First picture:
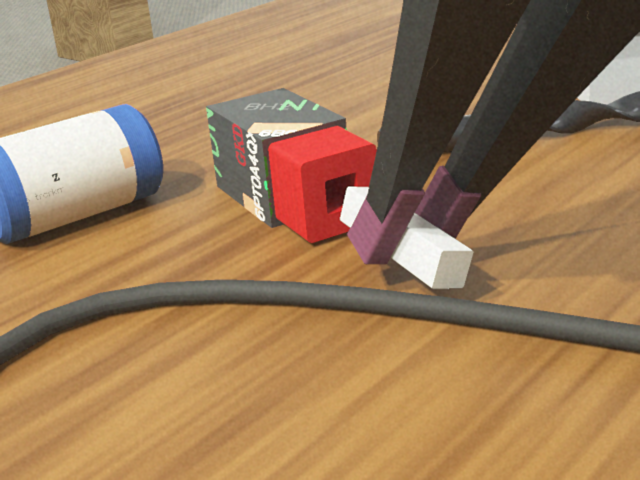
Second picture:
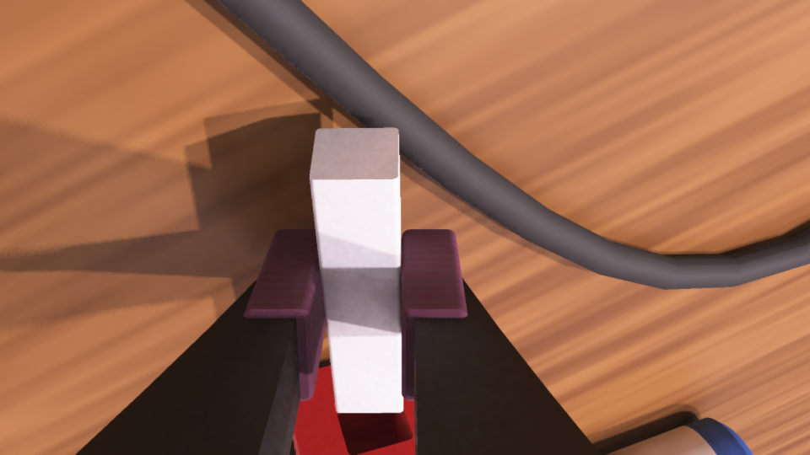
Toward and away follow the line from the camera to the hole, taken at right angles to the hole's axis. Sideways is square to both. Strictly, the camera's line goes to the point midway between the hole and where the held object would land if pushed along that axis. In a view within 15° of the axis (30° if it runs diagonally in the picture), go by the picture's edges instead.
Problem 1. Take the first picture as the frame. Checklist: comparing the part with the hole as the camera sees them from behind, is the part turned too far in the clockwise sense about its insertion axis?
Yes
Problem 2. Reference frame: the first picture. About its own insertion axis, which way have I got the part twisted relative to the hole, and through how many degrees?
Clockwise, through 17 degrees.
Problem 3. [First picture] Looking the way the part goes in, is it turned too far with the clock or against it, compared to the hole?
With it
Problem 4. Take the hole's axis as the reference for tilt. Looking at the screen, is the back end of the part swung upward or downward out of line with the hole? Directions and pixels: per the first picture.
downward
